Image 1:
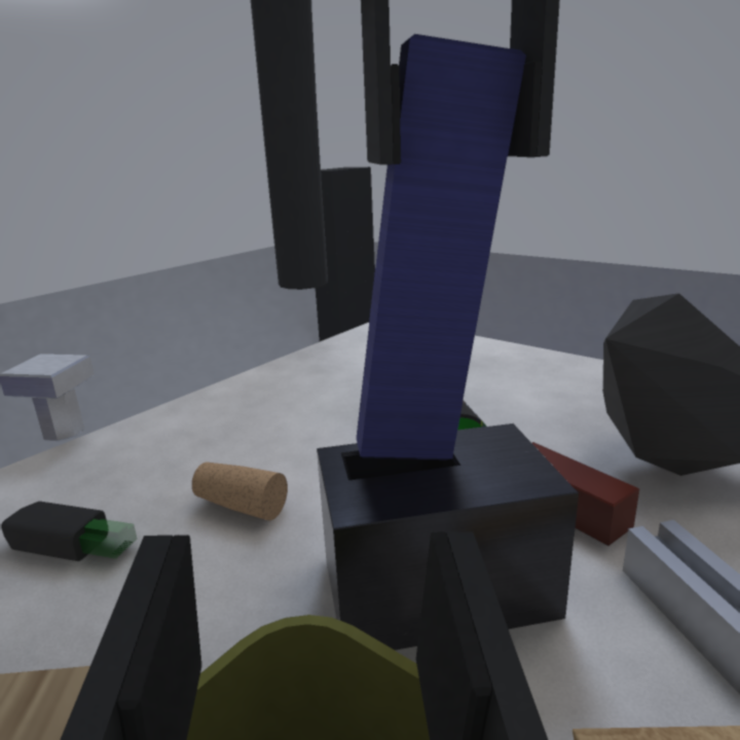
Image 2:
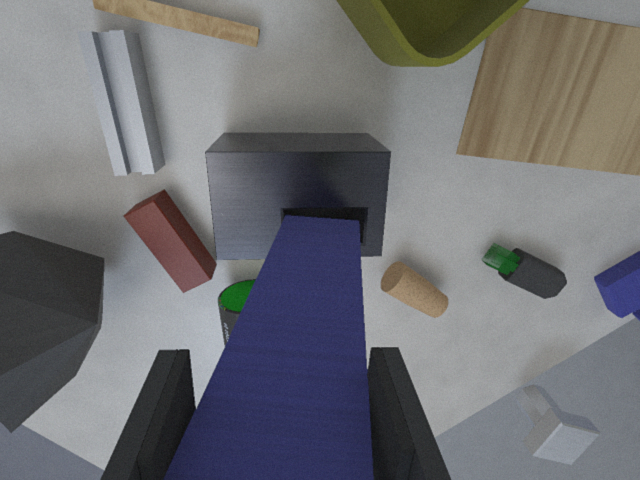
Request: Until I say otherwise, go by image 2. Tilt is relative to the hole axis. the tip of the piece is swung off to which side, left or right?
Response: right

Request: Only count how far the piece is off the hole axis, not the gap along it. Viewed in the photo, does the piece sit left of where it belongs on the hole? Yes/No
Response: Yes

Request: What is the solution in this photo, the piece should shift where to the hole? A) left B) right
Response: B

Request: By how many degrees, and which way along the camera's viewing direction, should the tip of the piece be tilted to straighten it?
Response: 3° toward the camera

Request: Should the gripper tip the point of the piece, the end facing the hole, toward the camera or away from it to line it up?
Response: Toward the camera

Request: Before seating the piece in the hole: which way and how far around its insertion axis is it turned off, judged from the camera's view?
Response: clockwise 2°

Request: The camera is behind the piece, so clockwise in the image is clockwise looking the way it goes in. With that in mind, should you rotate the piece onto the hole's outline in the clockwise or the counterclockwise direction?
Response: Rotate it in the counterclockwise direction.
